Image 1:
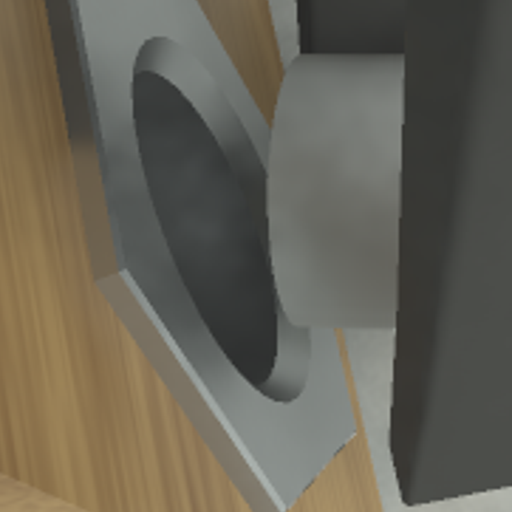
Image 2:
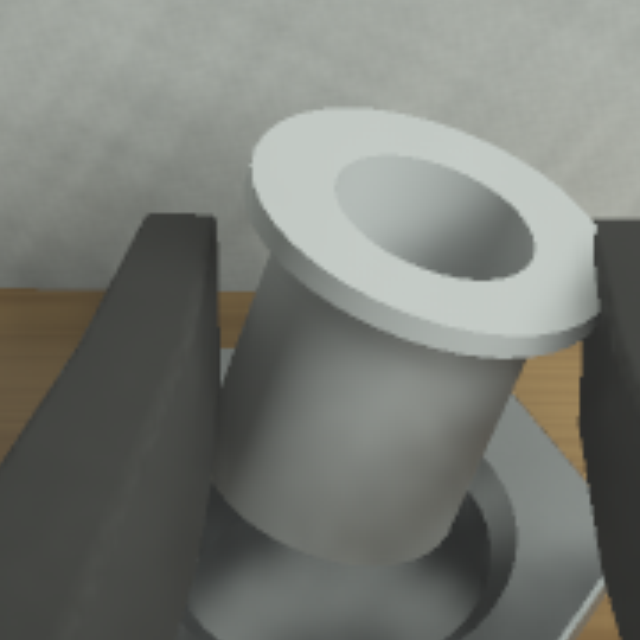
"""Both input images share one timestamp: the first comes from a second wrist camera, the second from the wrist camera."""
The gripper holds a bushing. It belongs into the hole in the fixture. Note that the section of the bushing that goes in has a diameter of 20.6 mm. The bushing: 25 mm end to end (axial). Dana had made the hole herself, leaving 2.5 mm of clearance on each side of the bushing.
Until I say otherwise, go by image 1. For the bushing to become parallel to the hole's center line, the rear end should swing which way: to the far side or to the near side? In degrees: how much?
0.2 deg to the near side

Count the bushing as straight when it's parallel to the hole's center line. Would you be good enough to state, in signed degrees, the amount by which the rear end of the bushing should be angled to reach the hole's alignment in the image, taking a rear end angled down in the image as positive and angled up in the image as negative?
-21.0°

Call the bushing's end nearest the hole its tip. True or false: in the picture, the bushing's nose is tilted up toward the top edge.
True
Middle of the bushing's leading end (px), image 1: (303, 191)
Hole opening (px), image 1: (227, 219)
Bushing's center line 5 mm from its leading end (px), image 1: (367, 192)
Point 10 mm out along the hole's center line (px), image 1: (345, 174)
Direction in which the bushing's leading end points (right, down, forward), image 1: [-0.98, -0.04, 0.22]
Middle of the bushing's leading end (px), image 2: (328, 475)
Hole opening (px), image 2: (331, 532)
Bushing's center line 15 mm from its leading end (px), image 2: (390, 324)
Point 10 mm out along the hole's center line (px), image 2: (330, 447)
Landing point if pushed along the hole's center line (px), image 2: (329, 528)
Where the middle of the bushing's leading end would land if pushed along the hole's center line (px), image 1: (229, 219)
